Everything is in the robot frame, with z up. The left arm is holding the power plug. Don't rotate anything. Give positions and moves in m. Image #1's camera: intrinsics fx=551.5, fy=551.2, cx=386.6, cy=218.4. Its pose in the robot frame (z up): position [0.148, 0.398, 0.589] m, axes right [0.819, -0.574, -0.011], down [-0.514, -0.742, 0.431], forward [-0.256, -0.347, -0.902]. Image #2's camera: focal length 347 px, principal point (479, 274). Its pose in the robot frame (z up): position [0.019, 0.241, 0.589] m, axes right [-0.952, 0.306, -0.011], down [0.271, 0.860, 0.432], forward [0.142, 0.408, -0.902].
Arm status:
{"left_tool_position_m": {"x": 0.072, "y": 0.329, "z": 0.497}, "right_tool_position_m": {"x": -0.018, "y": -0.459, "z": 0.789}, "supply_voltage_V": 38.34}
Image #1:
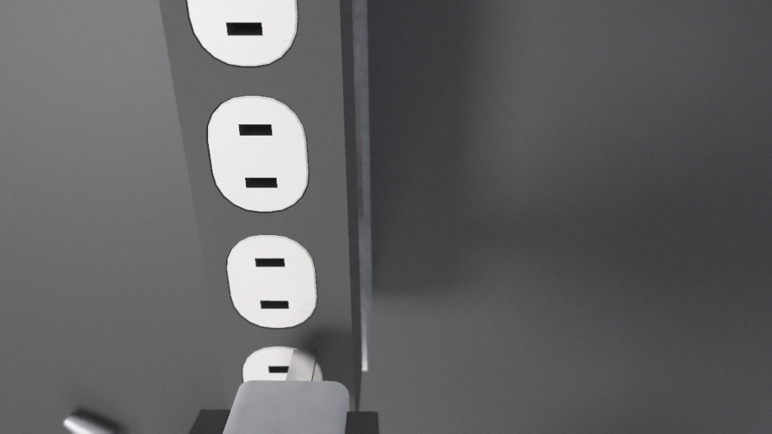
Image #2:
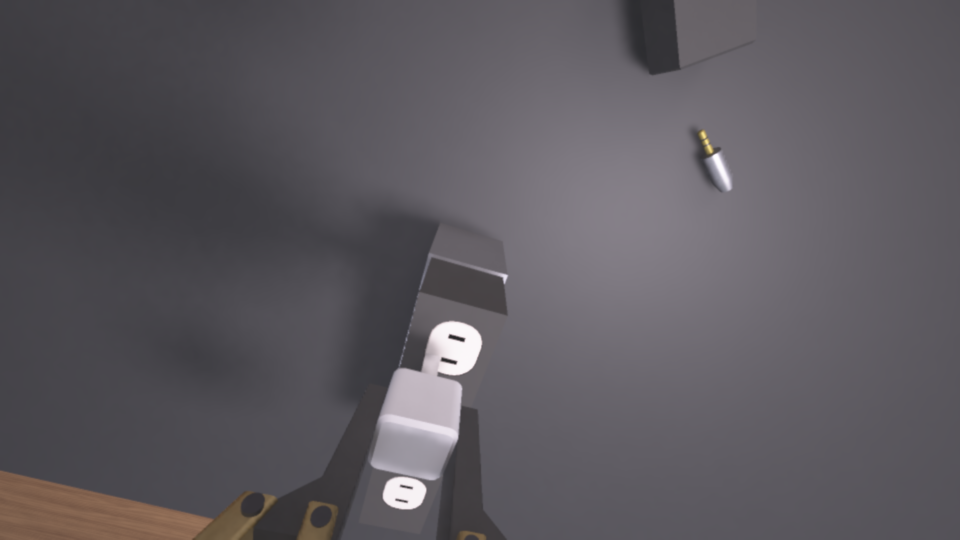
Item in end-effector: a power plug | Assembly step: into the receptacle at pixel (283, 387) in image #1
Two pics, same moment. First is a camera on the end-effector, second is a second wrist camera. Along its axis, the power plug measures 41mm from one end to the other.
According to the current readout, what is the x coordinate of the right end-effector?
-0.018 m
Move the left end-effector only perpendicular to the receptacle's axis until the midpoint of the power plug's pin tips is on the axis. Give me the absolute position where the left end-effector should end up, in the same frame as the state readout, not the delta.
{"x": 0.060, "y": 0.326, "z": 0.497}
